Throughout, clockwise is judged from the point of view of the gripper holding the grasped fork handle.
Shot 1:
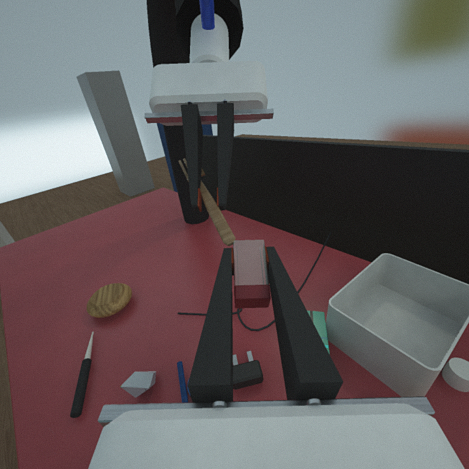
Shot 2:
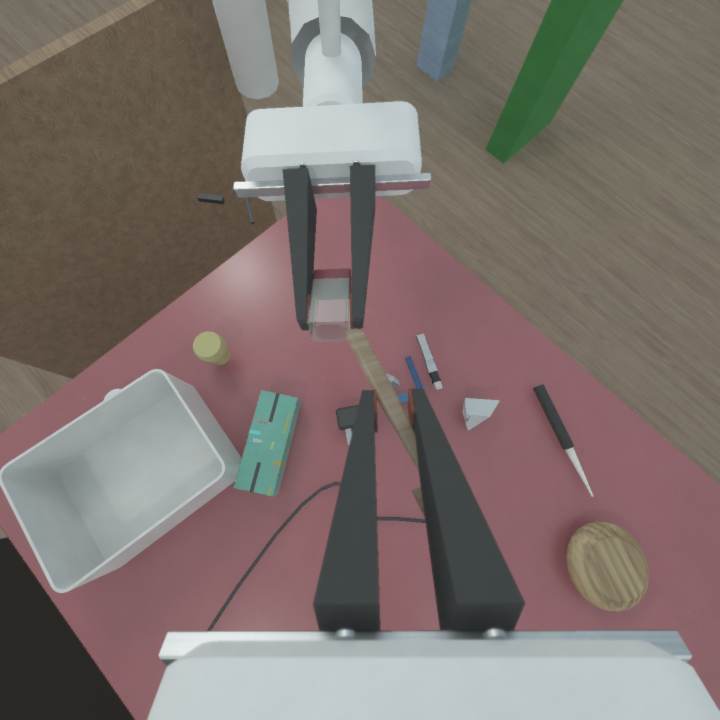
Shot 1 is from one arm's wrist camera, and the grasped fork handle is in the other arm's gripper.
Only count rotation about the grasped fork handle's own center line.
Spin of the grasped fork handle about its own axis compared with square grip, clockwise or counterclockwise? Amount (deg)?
clockwise, 9 degrees
